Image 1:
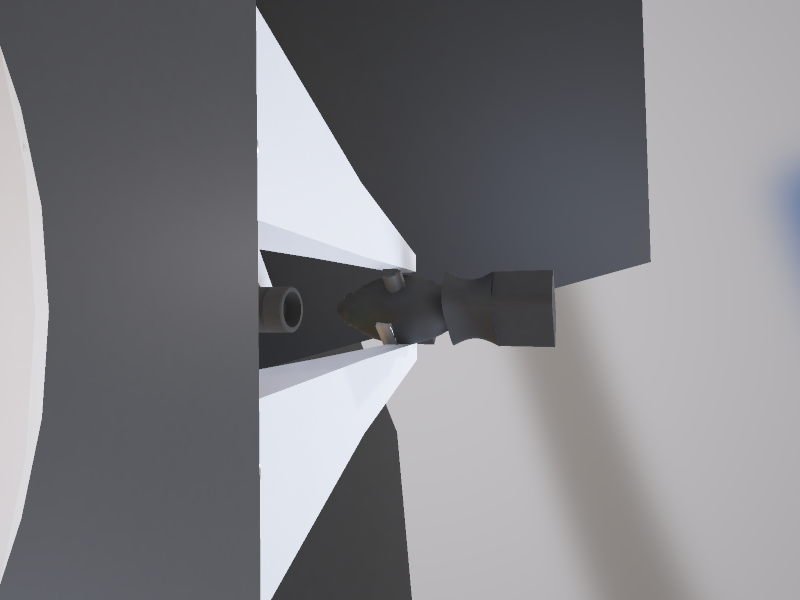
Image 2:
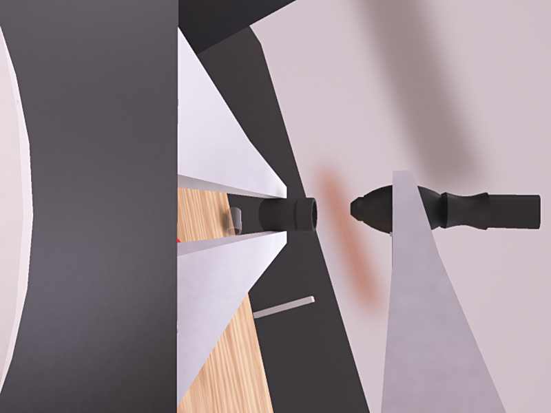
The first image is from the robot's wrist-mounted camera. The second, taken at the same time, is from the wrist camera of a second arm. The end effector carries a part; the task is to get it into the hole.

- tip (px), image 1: (340, 309)
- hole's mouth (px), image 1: (292, 309)
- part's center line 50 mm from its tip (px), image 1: (494, 309)
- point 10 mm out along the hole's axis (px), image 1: (320, 309)
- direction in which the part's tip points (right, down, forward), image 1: [-0.94, 0.01, 0.33]
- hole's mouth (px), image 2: (314, 214)
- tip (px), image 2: (350, 208)
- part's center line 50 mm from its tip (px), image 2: (479, 211)
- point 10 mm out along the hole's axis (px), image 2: (337, 214)
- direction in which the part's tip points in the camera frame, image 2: [-0.95, -0.02, 0.30]
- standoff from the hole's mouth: 15 mm
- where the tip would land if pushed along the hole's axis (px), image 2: (315, 209)
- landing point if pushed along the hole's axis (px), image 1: (298, 309)

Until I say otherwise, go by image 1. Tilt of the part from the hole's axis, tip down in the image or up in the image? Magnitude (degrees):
0°

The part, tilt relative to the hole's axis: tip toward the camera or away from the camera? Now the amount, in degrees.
away, 2°

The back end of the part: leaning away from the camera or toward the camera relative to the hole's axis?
toward

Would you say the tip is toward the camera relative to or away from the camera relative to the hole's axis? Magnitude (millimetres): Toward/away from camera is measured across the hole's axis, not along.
away, 4 mm

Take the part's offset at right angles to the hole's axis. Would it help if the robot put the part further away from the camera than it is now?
No

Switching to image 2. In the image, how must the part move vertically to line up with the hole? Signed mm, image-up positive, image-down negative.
-3 mm

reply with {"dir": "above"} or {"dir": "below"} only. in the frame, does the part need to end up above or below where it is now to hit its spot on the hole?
{"dir": "below"}
